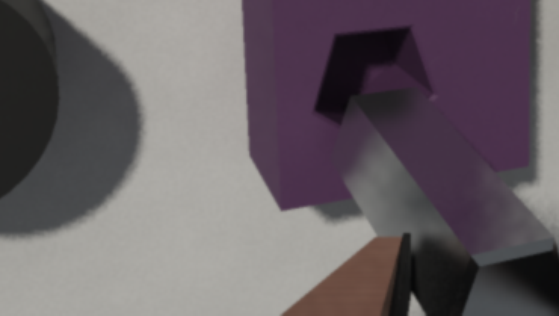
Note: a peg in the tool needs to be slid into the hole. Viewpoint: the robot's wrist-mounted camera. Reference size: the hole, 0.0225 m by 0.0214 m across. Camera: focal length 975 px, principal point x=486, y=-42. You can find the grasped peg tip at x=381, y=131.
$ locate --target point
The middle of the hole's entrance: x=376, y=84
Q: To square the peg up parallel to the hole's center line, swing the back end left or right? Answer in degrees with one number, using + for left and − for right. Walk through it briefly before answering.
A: Leading end at x=381, y=131
50 mm back along its center line: x=501, y=289
If it were straight, that would be at x=500, y=252
The difference has a component of 1.8 px right
At about 6.94 px/mm, that's 1.8 / 6.94 = 0.3 mm
Its back end leans asin(0.3 / 50) = 0° that way
=> 0

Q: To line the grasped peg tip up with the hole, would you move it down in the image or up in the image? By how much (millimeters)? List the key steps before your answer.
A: Leading end at x=381, y=131, hole at x=376, y=84
Gap along the axis ≈ 2.6 mm
Pushed straight in, it lands at x=376, y=127
Its miss has a component of 42.9 px down in the image
Scale that way ≈ 5.3 px/mm
Offset = 42.9 / 5.3 = 8.1 mm
=> up, 8.1 mm

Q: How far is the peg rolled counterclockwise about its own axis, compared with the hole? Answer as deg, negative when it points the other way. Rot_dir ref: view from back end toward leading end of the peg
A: 0

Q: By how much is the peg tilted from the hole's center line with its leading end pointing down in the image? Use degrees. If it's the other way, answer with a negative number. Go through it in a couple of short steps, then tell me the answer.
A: Leading end at x=381, y=131
50 mm back along its center line: x=501, y=289
If it were straight, that would be at x=500, y=252
The difference has a component of 38.4 px down in the image
At about 6.94 px/mm, that's 38.4 / 6.94 = 5.5 mm
Its back end leans asin(5.5 / 50) = 6° that way, so its leading end points up in the image
=> -6
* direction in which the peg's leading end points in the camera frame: [-0.42, -0.27, 0.87]
